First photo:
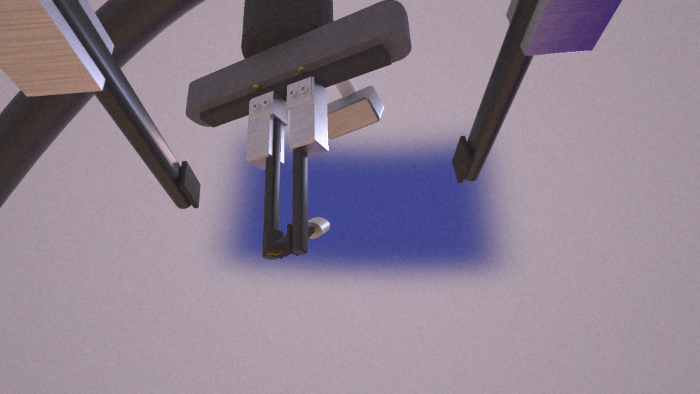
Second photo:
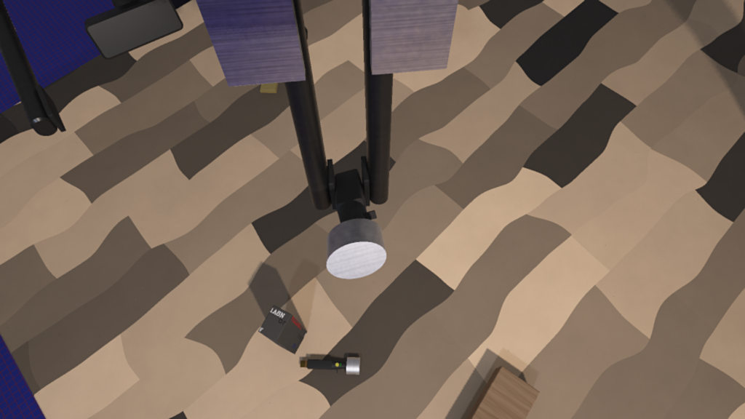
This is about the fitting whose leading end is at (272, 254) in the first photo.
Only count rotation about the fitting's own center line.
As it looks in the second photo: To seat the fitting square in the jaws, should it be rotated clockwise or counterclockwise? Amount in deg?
11.2° clockwise
